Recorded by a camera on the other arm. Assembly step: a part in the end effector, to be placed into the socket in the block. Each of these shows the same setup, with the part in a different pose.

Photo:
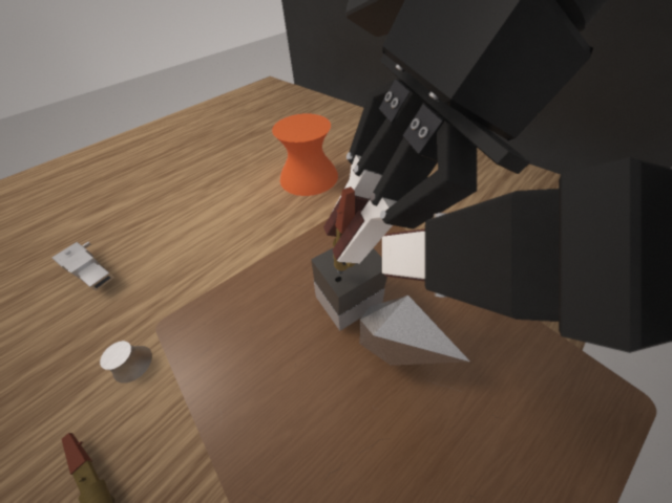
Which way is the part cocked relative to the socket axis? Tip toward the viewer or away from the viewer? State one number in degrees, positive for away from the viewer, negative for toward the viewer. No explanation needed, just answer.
+3
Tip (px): (340, 271)

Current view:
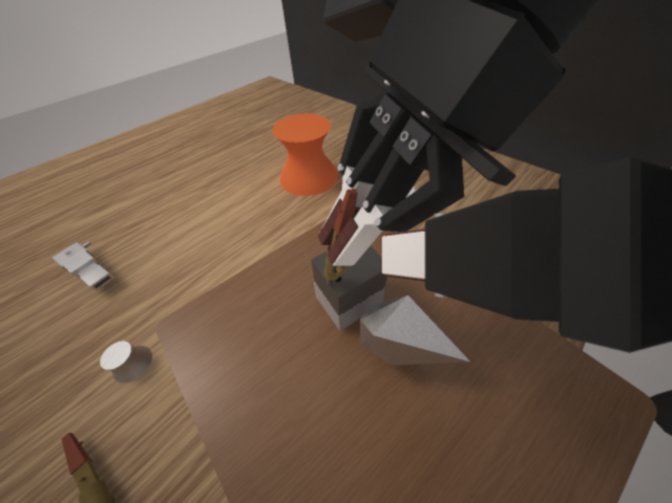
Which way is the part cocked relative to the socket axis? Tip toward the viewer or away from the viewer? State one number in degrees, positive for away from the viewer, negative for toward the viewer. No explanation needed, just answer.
-6
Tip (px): (329, 283)
